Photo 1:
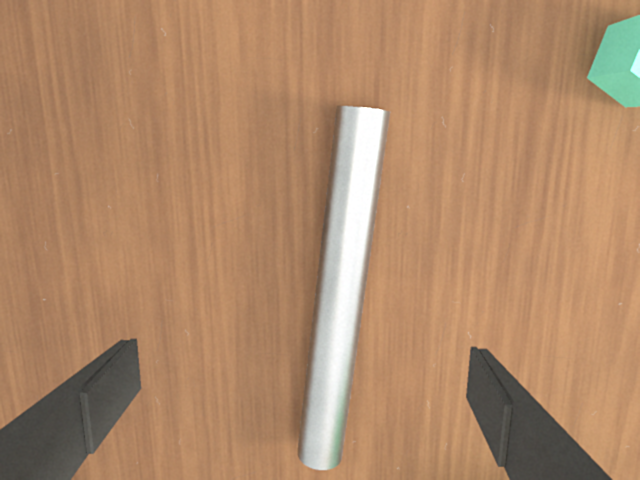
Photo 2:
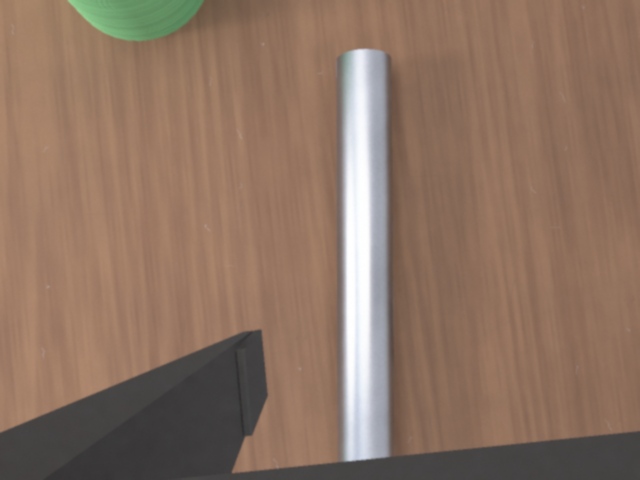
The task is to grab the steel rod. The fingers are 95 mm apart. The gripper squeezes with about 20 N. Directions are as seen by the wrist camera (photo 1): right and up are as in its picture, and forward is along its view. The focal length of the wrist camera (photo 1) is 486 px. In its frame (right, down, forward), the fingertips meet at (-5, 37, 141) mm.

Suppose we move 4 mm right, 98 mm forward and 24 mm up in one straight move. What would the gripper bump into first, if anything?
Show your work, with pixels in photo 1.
Path of the gripper's tip: (302, 367) to (316, 266)
Height above the table: 123 mm to 22 mm
Nothing is in the way.
Answer: Nothing
